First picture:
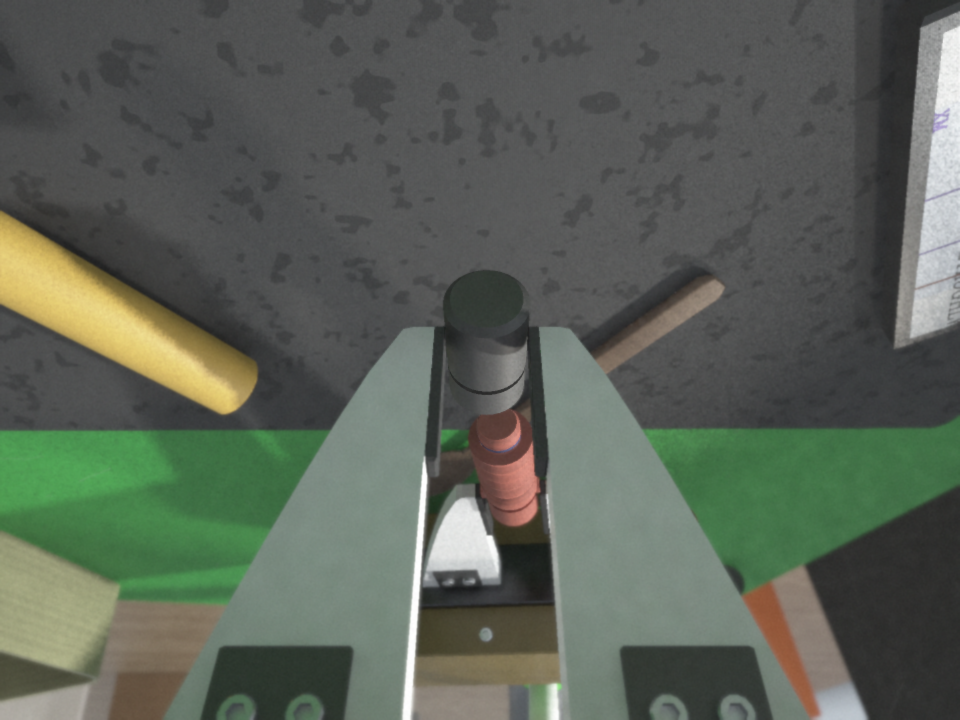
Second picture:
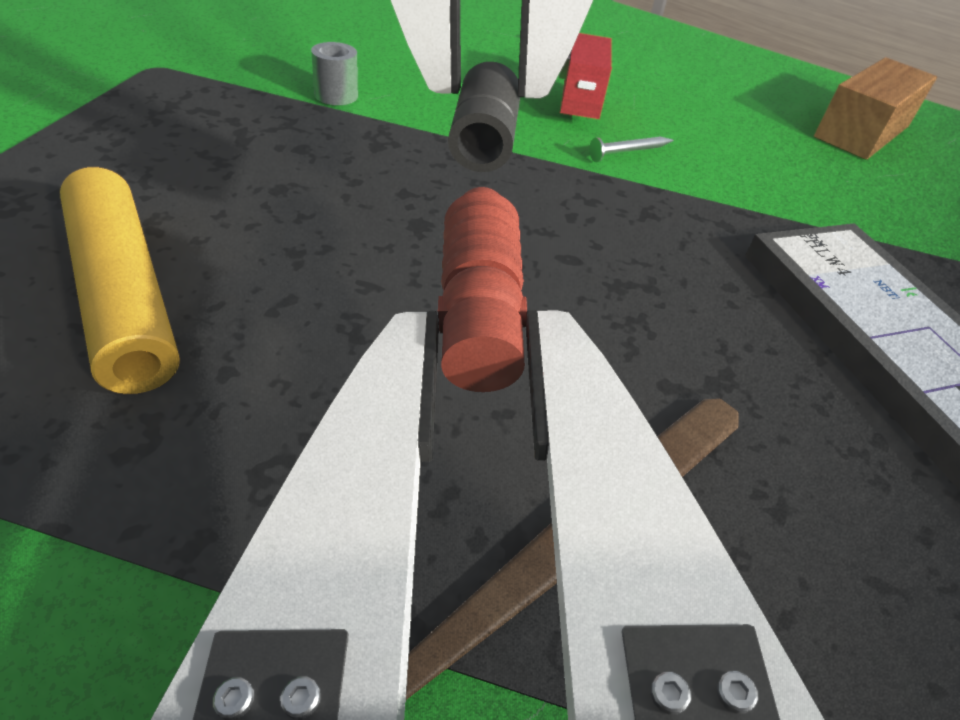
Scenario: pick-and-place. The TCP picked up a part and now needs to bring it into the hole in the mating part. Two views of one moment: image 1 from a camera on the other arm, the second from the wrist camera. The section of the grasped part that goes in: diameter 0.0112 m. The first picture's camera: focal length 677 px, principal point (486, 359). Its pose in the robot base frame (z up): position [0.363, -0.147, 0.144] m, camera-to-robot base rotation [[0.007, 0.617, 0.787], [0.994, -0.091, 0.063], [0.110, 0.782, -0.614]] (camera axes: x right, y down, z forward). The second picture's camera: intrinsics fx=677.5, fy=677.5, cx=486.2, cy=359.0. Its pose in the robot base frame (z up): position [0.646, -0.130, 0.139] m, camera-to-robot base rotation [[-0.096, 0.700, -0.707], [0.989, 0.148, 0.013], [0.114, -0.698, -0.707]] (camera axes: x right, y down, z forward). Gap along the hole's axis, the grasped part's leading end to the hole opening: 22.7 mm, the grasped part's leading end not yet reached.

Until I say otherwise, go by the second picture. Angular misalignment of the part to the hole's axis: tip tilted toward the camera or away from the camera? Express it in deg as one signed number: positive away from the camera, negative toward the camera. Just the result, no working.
2
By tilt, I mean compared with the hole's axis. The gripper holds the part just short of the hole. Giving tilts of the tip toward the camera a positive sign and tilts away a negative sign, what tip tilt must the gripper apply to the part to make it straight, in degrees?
+2°
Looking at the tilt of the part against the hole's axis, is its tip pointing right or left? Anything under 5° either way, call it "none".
Left
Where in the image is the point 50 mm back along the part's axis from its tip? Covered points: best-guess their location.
(483, 363)
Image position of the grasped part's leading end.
(481, 205)
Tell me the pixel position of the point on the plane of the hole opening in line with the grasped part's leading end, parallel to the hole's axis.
(491, 152)
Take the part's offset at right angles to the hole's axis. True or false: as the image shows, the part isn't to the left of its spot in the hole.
True
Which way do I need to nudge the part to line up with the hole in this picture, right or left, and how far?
Left, 3.1 mm
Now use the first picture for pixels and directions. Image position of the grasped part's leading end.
(497, 422)
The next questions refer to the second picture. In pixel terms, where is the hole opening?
(480, 143)
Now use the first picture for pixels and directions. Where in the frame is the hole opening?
(486, 382)
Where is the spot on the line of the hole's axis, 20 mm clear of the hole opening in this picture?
(486, 425)
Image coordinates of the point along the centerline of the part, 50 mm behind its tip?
(513, 501)
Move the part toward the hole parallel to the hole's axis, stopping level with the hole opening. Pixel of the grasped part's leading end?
(498, 373)
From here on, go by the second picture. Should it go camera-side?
Yes.
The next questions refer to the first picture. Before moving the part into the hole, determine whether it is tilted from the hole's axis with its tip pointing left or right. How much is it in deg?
Left, 7°
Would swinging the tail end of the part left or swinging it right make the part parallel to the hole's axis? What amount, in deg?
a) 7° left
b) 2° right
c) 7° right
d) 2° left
a
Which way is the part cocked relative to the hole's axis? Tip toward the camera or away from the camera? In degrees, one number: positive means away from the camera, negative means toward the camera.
1
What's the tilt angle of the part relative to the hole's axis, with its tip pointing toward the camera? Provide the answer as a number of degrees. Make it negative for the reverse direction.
-1
